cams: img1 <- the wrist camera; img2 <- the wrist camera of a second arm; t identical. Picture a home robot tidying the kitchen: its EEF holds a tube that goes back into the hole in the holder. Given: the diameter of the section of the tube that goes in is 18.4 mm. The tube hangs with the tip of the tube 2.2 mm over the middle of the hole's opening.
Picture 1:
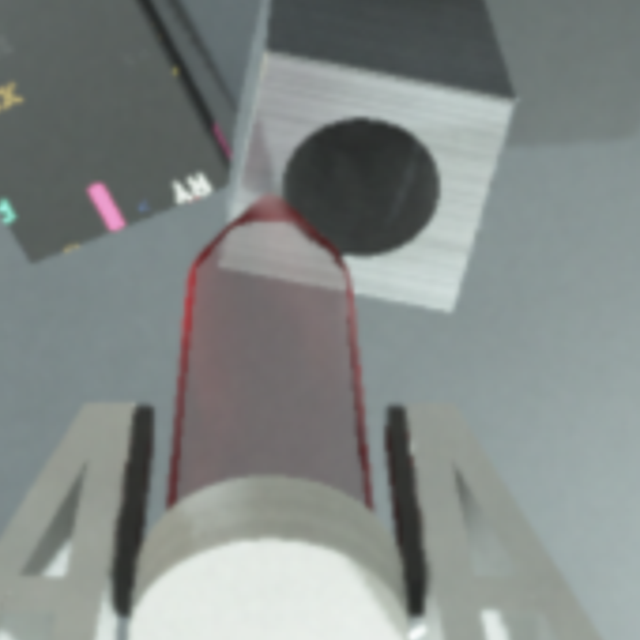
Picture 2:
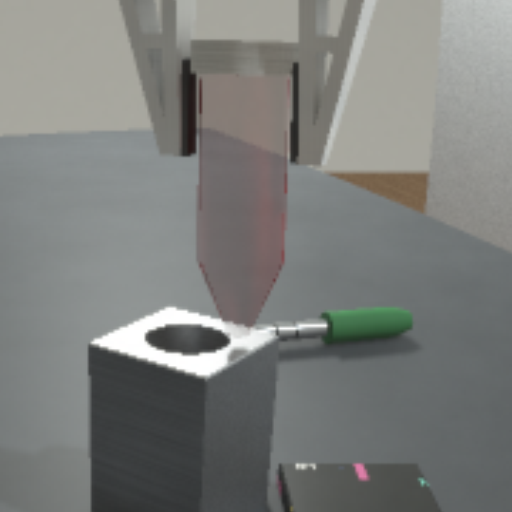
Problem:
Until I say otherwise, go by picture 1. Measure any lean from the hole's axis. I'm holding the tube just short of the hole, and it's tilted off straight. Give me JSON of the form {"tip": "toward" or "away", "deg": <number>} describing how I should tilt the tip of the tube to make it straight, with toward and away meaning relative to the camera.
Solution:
{"tip": "away", "deg": 2}
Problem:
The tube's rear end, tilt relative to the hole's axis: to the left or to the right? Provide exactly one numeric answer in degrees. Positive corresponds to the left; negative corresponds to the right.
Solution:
-2
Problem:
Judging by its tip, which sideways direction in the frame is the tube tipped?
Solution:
Left
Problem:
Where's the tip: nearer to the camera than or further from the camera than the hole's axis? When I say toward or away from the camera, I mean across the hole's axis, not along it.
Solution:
further
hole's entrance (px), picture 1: (361, 188)
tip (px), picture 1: (269, 210)
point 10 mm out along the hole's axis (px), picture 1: (363, 231)
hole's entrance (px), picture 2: (187, 338)
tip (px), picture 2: (238, 334)
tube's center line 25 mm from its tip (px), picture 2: (241, 221)
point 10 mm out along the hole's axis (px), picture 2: (188, 295)
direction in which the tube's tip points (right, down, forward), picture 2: [-0.01, 0.93, 0.36]
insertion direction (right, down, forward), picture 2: [-0.02, 0.91, 0.40]
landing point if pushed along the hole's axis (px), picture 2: (237, 344)
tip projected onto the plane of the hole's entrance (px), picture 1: (270, 201)
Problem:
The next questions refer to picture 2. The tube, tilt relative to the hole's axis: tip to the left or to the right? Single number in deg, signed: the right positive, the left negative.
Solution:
1
